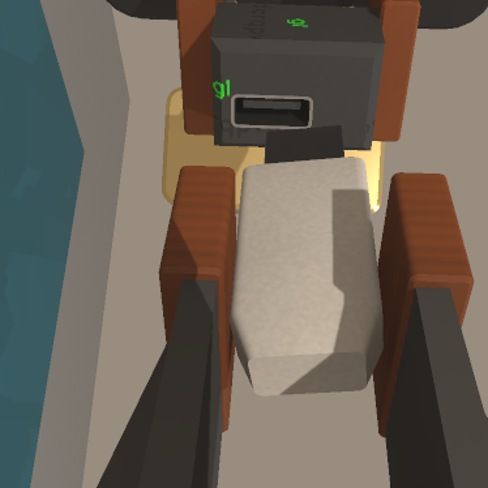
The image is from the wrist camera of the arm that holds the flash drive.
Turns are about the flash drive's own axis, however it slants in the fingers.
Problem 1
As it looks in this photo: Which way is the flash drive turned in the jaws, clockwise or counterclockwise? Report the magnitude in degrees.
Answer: Counterclockwise, 8°
